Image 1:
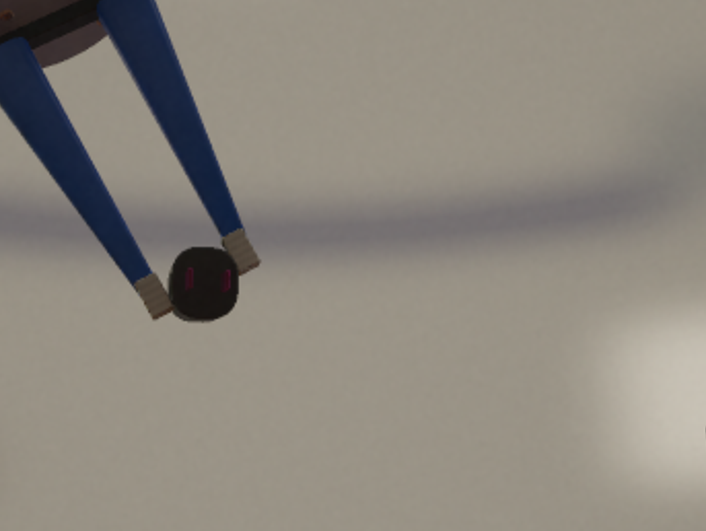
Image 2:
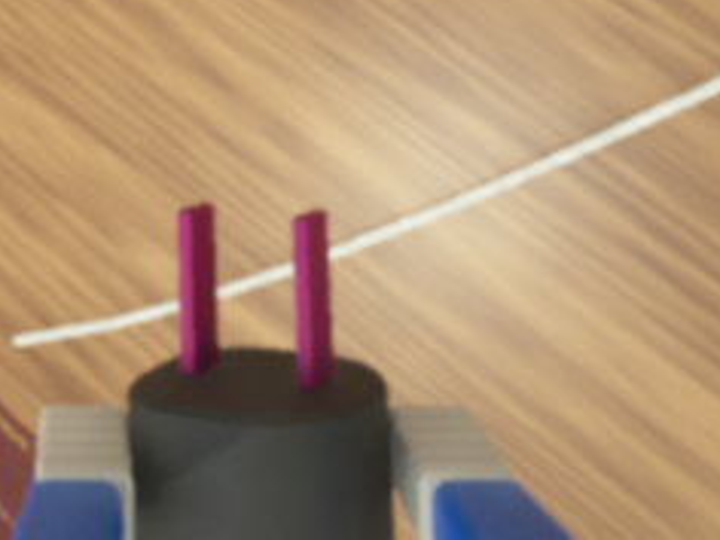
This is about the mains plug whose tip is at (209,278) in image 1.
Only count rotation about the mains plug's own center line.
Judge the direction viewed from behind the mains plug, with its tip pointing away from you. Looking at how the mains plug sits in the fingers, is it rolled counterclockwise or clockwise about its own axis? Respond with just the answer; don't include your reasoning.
counterclockwise

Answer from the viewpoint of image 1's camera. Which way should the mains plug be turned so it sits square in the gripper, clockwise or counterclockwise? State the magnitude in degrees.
30 degrees counterclockwise
